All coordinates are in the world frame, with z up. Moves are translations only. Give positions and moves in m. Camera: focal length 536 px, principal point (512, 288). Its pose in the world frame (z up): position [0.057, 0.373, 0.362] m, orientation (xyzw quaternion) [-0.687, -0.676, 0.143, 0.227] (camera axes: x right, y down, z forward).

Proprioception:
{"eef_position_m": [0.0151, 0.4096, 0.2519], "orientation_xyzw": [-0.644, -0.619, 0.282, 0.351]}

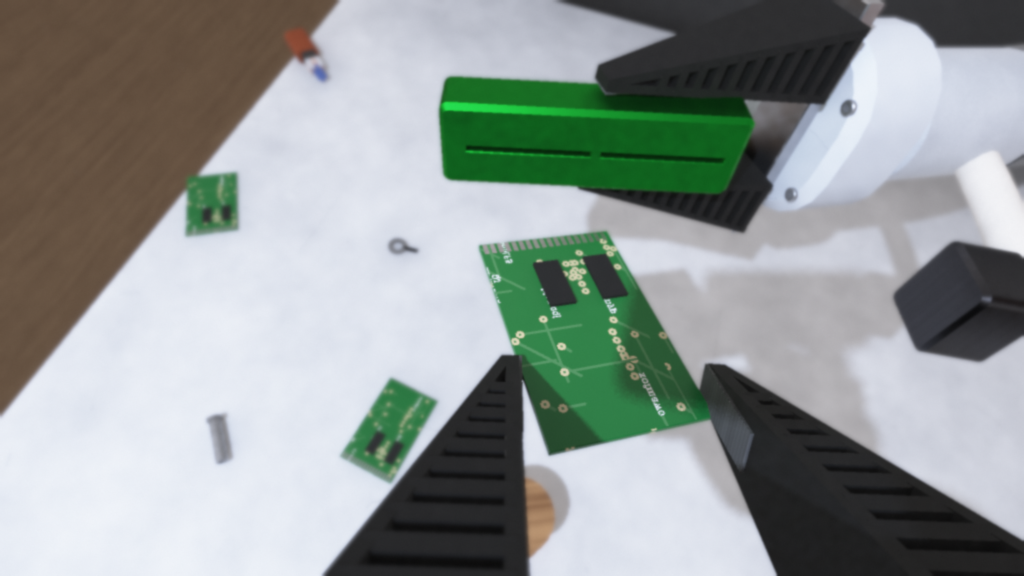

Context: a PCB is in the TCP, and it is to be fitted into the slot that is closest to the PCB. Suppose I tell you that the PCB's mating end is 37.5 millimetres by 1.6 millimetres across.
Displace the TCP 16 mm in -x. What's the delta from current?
[-0.0160, 0.0000, 0.0000]
